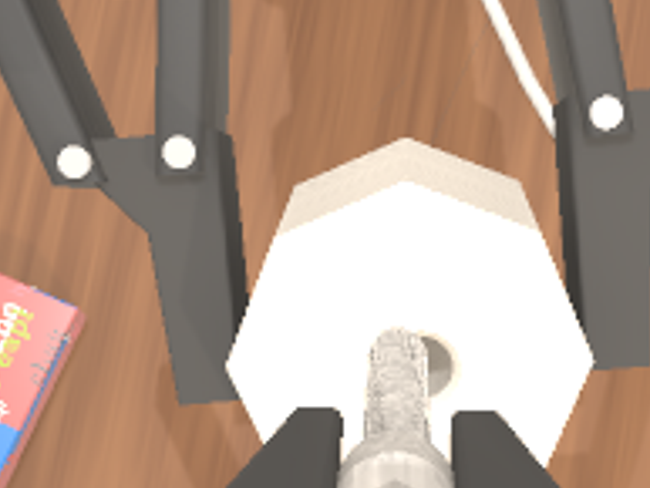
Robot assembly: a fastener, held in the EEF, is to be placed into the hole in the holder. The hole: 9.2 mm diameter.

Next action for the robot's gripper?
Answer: Move the fastener 3.0 mm to the right and 2.8 mm away from the viewer. Then push it straight in.

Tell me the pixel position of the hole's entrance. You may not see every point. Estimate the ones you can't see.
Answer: (420,370)

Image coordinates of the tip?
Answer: (397,354)

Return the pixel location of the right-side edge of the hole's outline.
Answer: (453,369)

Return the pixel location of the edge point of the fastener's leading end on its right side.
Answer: (425,354)

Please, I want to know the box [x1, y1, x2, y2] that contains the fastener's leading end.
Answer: [370, 327, 425, 381]

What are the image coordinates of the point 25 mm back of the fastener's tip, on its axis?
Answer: (396,412)

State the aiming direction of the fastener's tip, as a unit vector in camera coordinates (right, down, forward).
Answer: [0.04, -0.29, 0.96]

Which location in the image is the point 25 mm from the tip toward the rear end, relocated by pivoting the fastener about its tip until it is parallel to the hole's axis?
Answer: (396,412)

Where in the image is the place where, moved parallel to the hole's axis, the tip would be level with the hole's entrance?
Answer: (398,350)

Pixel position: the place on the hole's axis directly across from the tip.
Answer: (420,374)

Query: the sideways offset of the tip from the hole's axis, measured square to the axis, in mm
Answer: 4.1
